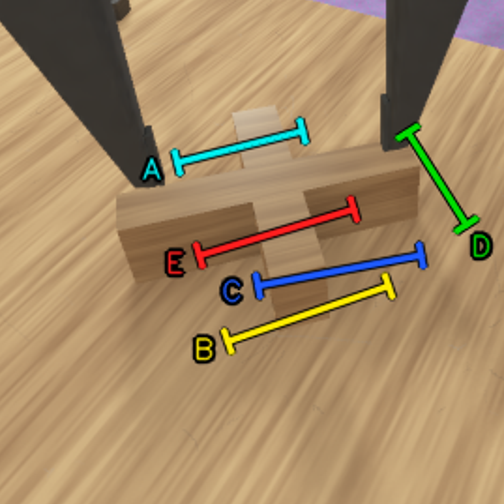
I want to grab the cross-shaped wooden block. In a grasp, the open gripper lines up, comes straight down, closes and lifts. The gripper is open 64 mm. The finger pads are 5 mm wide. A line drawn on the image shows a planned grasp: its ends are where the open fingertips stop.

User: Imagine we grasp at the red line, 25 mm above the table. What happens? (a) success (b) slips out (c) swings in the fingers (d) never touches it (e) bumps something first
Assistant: a
